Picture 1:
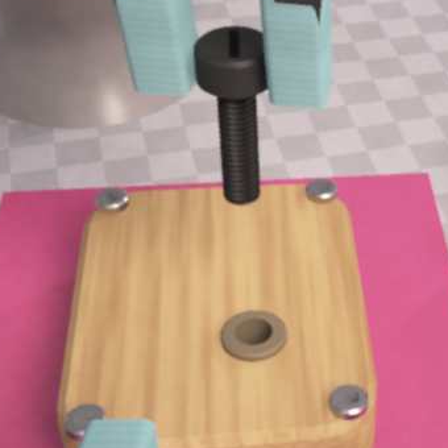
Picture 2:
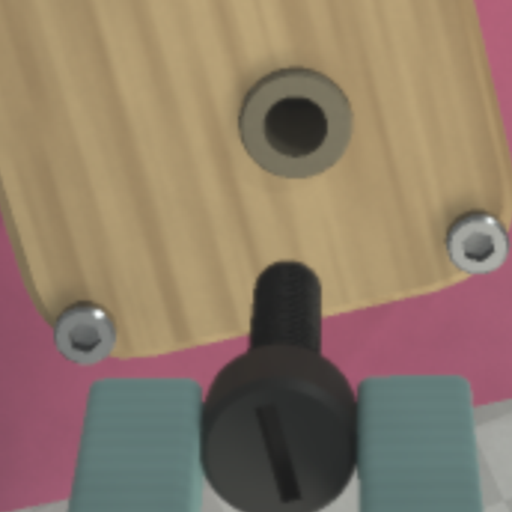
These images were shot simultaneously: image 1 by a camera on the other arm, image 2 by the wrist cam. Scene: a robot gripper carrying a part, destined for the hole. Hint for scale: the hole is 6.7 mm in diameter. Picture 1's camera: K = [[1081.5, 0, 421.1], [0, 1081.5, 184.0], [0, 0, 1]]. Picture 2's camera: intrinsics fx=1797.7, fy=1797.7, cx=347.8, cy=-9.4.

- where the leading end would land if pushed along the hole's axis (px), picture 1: (250, 343)
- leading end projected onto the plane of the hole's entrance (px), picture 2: (295, 153)
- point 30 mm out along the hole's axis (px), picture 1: (247, 200)
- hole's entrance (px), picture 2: (295, 126)
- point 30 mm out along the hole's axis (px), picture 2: (288, 242)
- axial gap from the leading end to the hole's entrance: 33 mm
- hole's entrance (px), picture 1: (253, 331)
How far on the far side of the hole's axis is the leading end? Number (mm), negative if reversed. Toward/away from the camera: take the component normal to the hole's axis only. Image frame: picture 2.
+3
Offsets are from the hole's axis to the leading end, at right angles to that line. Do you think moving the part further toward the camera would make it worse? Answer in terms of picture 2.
No
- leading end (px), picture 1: (242, 194)
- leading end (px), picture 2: (287, 290)
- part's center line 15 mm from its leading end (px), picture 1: (237, 115)
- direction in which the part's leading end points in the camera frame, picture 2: [-0.01, -0.26, 0.97]
